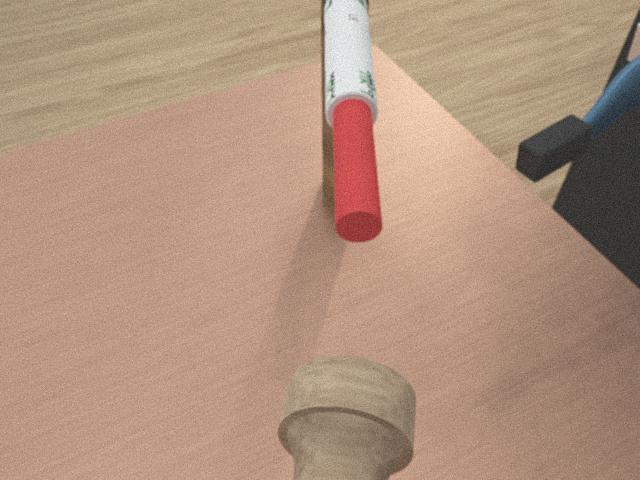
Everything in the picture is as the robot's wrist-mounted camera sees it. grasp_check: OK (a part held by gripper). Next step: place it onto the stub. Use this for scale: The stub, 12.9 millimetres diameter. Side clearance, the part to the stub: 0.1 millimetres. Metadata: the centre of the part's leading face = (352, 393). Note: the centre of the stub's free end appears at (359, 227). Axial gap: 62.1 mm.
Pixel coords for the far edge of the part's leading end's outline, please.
(353, 426)

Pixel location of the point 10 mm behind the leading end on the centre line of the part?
(343, 451)

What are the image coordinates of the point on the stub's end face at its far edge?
(359, 242)

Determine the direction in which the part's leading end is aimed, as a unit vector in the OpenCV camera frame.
[0.17, -0.66, 0.73]

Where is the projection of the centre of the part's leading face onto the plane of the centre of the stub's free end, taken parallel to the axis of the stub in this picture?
(342, 143)

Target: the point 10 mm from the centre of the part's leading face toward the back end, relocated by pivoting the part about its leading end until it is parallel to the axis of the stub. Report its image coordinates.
(354, 456)

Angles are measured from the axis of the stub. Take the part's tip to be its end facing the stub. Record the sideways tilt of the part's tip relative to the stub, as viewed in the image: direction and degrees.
Right, 9°

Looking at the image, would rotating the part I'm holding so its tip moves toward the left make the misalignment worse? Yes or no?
No

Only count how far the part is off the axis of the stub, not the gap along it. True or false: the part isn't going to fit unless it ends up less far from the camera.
False

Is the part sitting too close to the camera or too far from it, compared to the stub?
Too close

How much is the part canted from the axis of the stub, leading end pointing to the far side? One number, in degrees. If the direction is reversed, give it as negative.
8

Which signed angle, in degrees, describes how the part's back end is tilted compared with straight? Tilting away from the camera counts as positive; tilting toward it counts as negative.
-8°

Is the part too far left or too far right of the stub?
left

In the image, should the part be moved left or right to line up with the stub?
Right

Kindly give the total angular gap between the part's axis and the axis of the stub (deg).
12 deg
